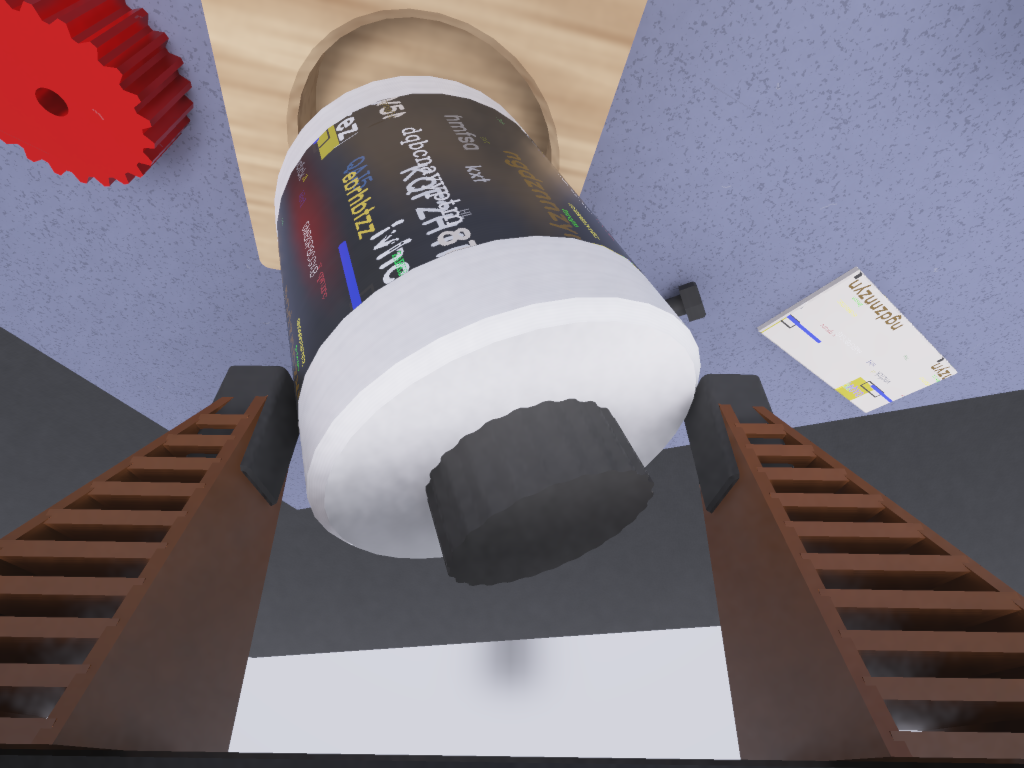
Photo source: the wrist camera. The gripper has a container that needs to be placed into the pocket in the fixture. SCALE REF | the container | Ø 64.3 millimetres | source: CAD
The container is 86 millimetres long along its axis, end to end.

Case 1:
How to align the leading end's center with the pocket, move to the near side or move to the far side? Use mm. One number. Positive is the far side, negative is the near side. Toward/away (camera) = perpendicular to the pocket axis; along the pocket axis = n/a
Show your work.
Leading end at [417, 218], pocket at [426, 169]
Gap along the axis ≈ 16.1 mm
Pushed straight in, it lands at [425, 183]
Its miss has a component of 13.7 px to the far side
Scale that way ≈ 3.47 px/mm
Offset = 13.7 / 3.47 = 3.9 mm
So: -3.9
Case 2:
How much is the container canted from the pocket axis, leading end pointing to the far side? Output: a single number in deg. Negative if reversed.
7
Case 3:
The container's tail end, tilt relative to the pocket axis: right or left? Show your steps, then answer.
Leading end at [417, 218]
50 mm back along its center line: [479, 360]
If it were straight, that would be at [382, 373]
The difference has a component of 90.0 px right
At about 5.43 px/mm, that's 90.0 / 5.43 = 16.6 mm
Its tail end leans asin(16.6 / 50) = 19° that way, so its leading end points left
So: right
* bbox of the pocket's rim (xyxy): [295, 21, 550, 269]
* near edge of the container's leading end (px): [442, 86]
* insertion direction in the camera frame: [0.01, -0.78, 0.62]
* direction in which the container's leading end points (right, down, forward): [-0.34, -0.73, 0.59]
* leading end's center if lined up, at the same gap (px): [418, 203]
